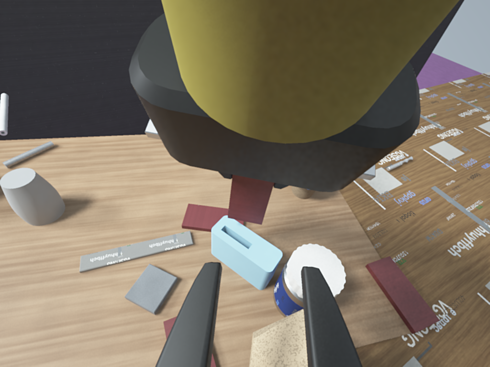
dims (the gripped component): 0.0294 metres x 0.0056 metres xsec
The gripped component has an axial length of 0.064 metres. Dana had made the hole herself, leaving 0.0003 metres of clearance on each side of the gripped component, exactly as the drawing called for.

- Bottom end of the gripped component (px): (245, 218)
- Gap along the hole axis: 15 mm
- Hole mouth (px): (236, 236)
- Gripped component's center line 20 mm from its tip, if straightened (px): (247, 204)

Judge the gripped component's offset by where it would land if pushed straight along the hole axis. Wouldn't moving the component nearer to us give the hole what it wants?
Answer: Yes
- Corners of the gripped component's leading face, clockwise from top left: (228, 213), (262, 219), (261, 225), (227, 218)
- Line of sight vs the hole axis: 30.8 degrees
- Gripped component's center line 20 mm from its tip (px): (248, 204)

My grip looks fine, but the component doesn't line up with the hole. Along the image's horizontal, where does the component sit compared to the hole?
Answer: To the right of it.

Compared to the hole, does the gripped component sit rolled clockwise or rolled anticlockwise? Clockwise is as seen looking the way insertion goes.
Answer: Anticlockwise

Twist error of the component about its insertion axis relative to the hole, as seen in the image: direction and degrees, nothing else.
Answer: counterclockwise 26.7°
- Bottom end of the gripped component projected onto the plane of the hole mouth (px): (243, 228)
